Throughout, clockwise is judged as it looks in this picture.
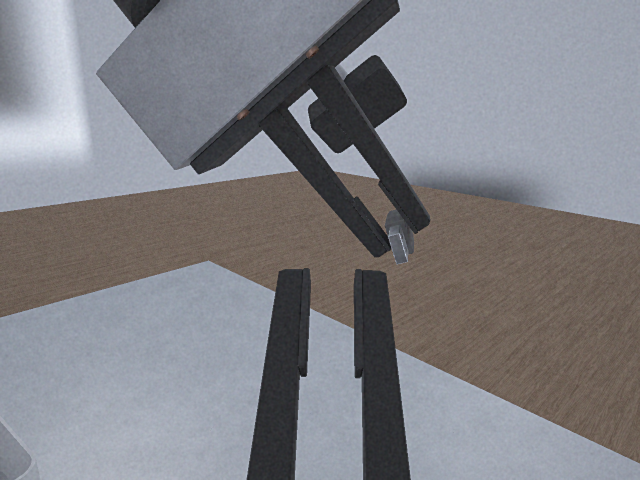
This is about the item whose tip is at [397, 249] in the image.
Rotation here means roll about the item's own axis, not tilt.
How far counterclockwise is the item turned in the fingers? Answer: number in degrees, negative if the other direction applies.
-20
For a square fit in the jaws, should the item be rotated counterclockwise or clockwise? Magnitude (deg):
counterclockwise, 20°
